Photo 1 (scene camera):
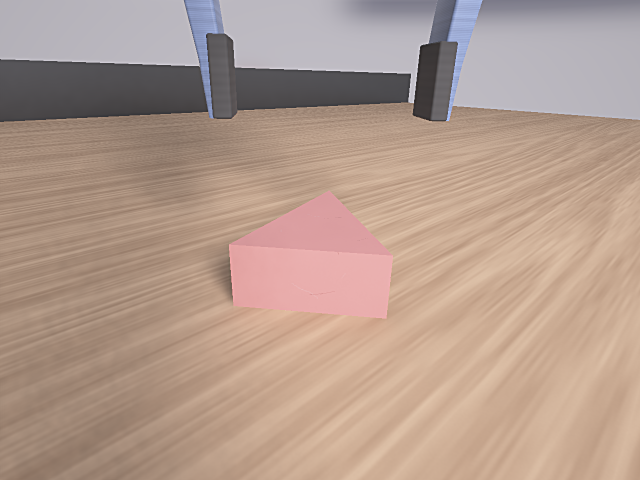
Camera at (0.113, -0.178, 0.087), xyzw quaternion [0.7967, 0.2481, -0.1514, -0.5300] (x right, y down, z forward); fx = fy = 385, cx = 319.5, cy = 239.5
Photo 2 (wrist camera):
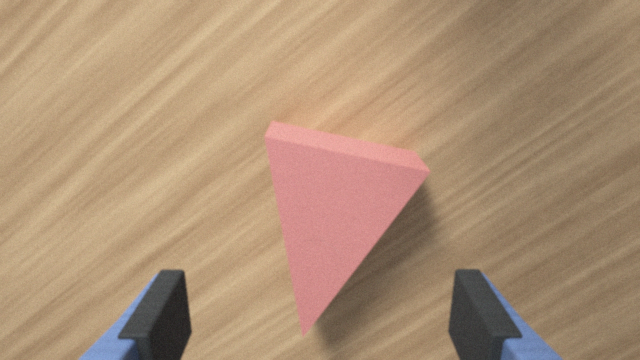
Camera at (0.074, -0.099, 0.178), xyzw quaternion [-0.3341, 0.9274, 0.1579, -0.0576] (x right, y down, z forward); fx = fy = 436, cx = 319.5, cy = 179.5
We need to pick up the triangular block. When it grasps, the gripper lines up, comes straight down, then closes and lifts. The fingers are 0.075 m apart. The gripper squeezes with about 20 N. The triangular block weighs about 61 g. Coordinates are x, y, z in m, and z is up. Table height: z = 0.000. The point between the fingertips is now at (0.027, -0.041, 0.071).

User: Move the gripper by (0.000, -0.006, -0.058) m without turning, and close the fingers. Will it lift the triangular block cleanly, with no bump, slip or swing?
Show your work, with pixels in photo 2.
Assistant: Open fingertips: (236, 207) and (420, 206)
Their height above the table: 0.014 m
Way in: clear.
The fingers overlap it by 0.013 m from their tips.
Width at the pads: 0.048 m
Once gripped, the pads press on it about 20° from head-on.
Weight: about 61 g
Center of mass: (330, 208), 0.003 m horizontally from the middle of where it's gripped
The pads can hold that.
Answer: Yes.

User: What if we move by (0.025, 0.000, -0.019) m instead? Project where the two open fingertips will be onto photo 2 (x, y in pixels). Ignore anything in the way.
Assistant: (140, 224) and (378, 223)

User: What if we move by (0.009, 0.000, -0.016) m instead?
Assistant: (178, 255) and (415, 255)

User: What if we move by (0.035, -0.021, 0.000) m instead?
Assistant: (122, 174) and (414, 173)
